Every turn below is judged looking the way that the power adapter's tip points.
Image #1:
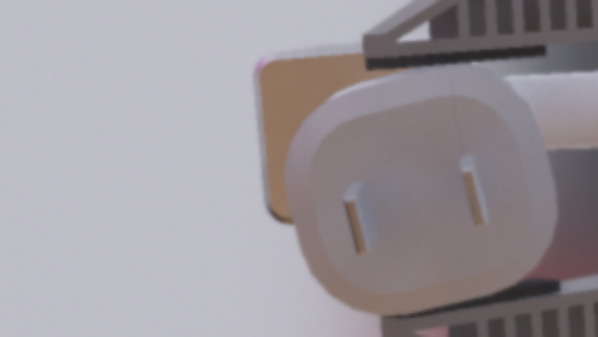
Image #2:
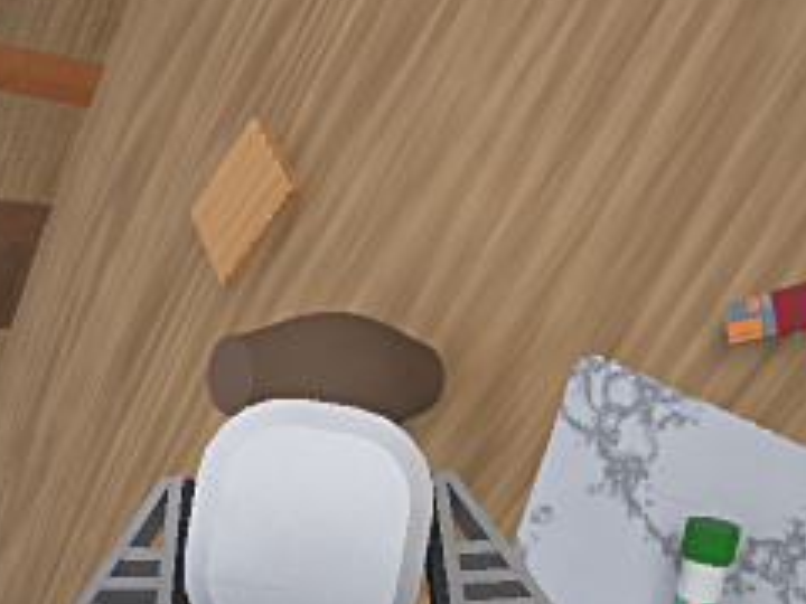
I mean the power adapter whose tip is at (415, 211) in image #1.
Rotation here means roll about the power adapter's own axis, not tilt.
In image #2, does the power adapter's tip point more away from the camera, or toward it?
Away
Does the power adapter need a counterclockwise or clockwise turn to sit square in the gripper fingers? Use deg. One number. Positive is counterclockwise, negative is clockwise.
11
